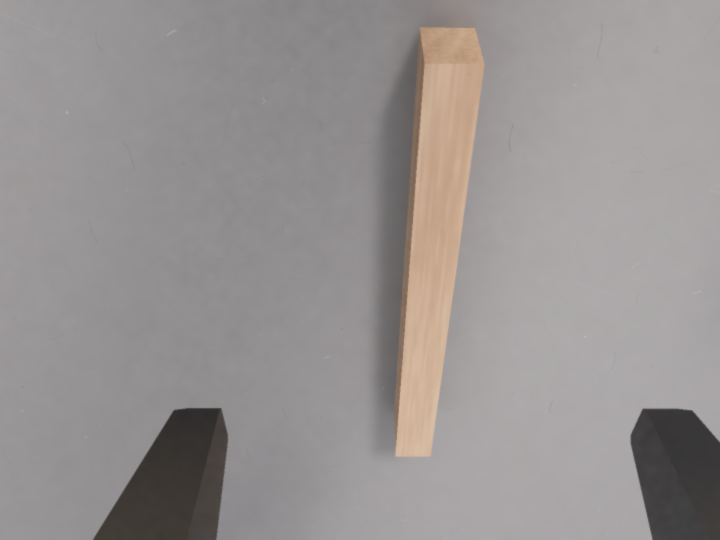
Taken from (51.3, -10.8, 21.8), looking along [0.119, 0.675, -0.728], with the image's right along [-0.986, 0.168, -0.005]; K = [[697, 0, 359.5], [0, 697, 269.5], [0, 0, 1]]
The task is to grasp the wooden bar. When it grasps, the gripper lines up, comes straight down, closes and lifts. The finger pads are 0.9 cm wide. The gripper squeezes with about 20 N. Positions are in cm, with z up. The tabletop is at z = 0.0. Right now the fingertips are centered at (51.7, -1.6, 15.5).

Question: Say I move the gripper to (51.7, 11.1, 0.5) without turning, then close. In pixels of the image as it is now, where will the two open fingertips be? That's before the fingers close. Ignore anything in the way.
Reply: (363, 296) and (510, 296)

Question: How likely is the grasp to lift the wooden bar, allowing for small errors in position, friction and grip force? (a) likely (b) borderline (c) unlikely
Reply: a

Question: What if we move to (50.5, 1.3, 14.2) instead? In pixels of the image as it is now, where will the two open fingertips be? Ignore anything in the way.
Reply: (340, 443) and (668, 444)

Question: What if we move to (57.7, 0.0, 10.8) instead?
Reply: (27, 311) and (304, 311)

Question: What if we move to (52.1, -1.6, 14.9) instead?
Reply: (208, 388) and (599, 388)

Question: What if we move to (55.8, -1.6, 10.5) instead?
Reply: (76, 243) and (373, 242)

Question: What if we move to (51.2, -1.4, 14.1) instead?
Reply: (272, 357) and (645, 357)

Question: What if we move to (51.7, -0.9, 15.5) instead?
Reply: (237, 445) and (632, 445)
